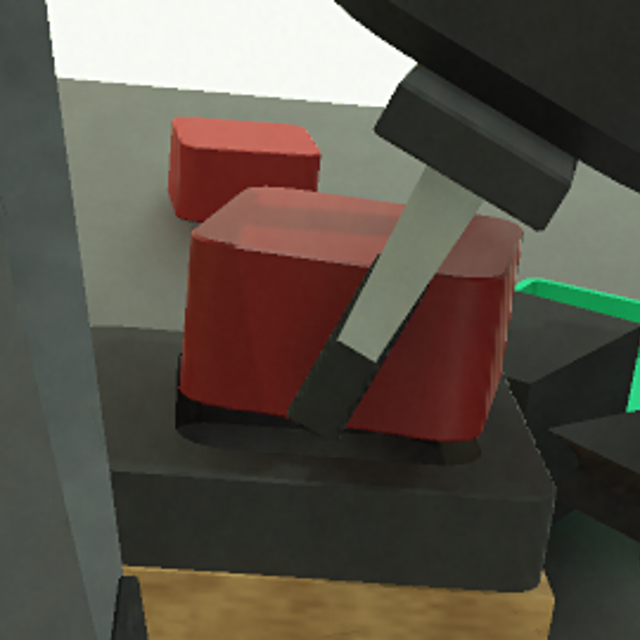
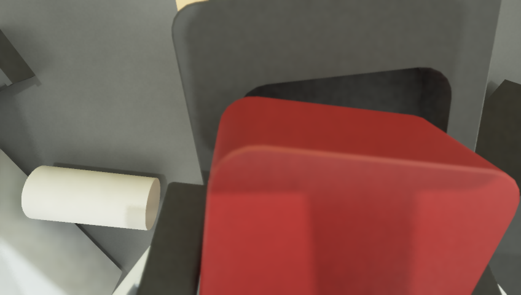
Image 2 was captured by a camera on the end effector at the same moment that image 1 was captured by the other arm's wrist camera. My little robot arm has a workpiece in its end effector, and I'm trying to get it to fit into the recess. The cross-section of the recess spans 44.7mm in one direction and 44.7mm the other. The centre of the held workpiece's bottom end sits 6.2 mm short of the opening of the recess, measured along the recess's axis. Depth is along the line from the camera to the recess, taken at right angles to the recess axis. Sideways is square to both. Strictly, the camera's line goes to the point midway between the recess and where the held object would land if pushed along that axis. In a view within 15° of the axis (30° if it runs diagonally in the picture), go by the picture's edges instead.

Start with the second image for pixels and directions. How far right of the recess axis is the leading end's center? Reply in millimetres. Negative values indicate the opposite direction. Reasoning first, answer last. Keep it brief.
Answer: Leading end at [313, 201], recess at [343, 173]
Gap along the axis ≈ 6.2 mm
Pushed straight in, it lands at [309, 185]
Its miss has a component of 35.9 px left
Scale that way ≈ 4.4 px/mm
Offset = 35.9 / 4.4 = 8.2 mm
So: -8.2
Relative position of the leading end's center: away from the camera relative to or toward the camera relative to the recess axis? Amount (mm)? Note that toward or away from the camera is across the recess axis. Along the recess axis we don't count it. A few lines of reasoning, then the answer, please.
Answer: The second image: leading end at [313, 201], recess at [343, 173]
The first image: leading end at [347, 381], recess at [322, 402]
Let g be the gap along the axis, d the offset away from the second image's camera, and s the offset to the right in the second image
s ≈ -8.2 mm
In the second image it looks 2.9 mm out along the axis: 0.54 g + 0.84 d + 0.08 s = 2.9
In the first image it looks 3.4 mm out along the axis: 0.94 g + 0.13 d + 0.31 s = 3.4
Solving: g = 6.3 mm, d = 0.2 mm
So: 0.2 mm away
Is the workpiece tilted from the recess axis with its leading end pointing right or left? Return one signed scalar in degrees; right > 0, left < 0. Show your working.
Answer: Leading end at [313, 201]
20 mm back along its center line: [338, 272]
If it were straight, that would be at [333, 272]
The difference has a component of 4.8 px right
At about 6.32 px/mm, that's 4.8 / 6.32 = 0.8 mm
Its rear end leans asin(0.8 / 20) = 2° that way, so its leading end points left
So: -2
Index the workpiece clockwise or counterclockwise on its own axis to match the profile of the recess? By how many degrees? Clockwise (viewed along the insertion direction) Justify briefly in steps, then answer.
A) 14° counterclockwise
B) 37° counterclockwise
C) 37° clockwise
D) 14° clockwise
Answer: Across its leading end, its midline runs from [215, 192] to [406, 209]
Matched to the recess, that would run from [216, 212] to [411, 189]
So it's rolled about 14° clockwise
So: A
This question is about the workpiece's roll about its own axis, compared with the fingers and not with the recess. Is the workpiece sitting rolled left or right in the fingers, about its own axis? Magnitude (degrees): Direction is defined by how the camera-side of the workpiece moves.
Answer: 0°
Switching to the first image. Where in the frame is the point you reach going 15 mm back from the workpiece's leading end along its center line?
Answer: [359, 281]
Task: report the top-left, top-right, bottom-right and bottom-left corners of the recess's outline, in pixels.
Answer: [178, 343], [448, 365], [488, 469], [174, 445]
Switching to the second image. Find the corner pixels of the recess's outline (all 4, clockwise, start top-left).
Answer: [231, 88], [456, 62], [431, 240], [256, 256]
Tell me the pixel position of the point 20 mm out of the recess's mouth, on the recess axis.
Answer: [370, 230]
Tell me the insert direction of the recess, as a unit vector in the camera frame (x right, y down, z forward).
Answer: [-0.01, -0.42, 0.91]
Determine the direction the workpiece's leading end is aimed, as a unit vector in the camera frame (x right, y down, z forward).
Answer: [-0.05, -0.42, 0.91]
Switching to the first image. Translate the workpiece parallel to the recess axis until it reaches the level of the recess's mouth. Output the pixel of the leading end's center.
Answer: [342, 421]
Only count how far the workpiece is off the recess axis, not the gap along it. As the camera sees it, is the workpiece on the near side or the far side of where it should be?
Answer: the near side
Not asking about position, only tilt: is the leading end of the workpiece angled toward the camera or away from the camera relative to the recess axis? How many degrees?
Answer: 2° toward
